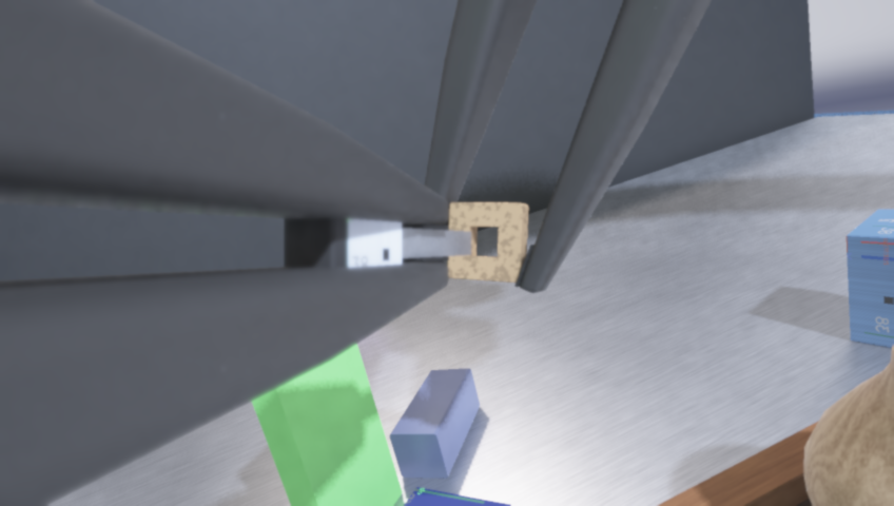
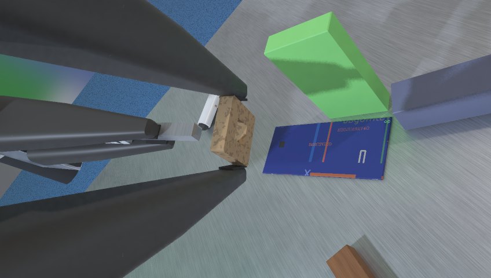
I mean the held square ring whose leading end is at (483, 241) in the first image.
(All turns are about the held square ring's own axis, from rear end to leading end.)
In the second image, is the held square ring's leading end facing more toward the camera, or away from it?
Away

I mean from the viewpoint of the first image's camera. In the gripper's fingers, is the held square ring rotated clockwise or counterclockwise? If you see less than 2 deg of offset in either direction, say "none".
Counterclockwise
